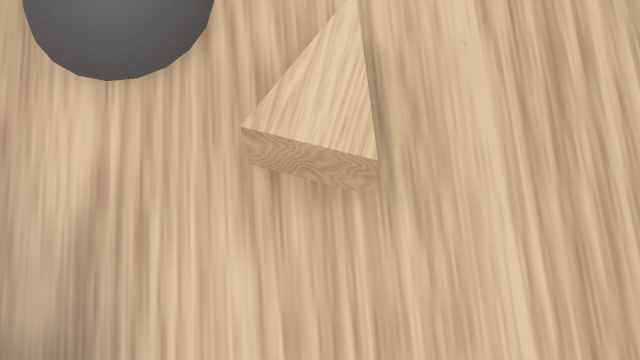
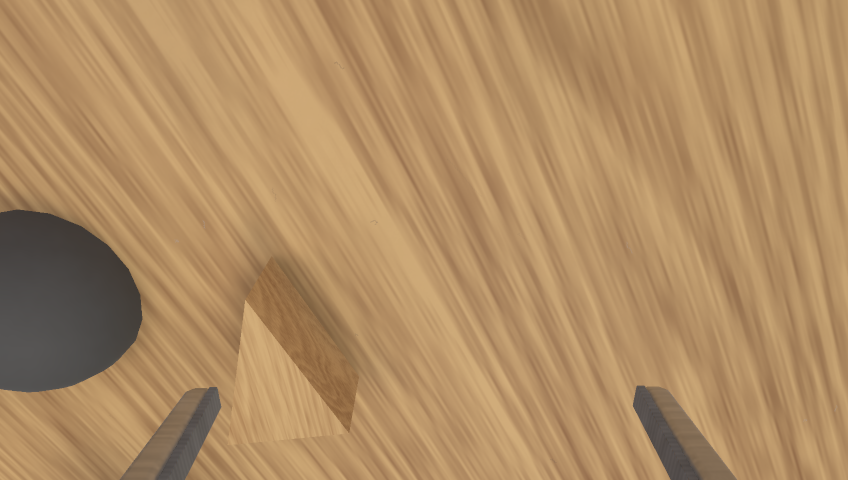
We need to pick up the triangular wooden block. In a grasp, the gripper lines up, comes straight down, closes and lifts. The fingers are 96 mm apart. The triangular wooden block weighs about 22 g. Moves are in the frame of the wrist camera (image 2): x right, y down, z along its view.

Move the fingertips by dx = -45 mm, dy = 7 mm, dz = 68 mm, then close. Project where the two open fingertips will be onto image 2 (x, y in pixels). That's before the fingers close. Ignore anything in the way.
(168, 359) and (434, 358)

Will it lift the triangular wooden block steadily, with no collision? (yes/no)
yes
